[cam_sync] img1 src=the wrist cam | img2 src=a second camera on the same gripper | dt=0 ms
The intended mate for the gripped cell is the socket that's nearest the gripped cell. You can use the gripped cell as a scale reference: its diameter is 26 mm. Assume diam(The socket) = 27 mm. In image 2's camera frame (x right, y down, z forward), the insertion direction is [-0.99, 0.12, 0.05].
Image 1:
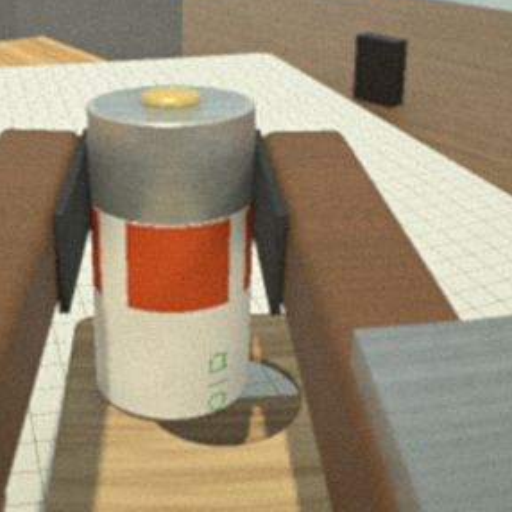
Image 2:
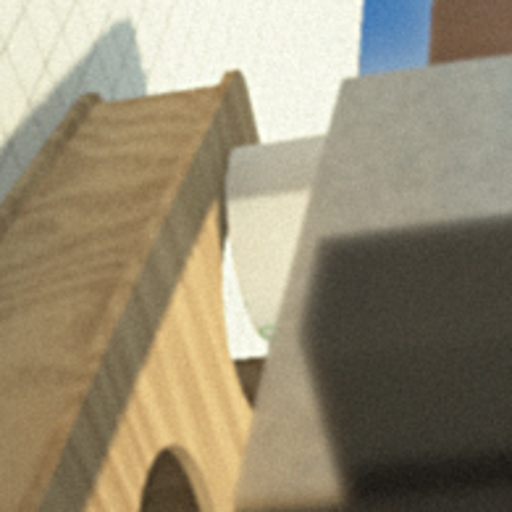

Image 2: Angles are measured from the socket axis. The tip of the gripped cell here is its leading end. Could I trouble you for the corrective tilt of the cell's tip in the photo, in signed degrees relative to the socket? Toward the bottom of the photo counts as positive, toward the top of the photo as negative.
-2°

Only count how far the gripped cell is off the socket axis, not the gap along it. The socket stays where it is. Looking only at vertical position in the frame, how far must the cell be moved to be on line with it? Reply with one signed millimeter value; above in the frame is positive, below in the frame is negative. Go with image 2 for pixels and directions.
-10 mm

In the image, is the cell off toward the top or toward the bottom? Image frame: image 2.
Top

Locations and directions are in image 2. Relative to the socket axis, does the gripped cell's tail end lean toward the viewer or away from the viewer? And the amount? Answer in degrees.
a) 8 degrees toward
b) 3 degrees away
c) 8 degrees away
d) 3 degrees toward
b

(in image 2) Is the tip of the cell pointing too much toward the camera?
Yes
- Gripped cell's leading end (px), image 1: (172, 376)
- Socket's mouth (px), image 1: (222, 395)
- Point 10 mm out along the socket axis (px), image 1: (225, 349)
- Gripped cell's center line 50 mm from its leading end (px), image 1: (170, 101)
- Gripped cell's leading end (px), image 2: (250, 245)
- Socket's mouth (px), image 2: (253, 317)
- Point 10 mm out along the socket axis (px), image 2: (326, 309)
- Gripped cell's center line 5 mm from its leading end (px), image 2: (287, 239)
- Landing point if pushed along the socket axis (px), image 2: (244, 246)
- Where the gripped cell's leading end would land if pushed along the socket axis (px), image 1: (172, 380)

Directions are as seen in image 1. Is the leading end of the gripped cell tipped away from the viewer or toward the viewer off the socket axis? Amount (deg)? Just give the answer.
Toward, 3 degrees

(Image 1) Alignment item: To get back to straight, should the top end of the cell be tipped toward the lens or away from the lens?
The top end should be tipped 3° toward the lens.
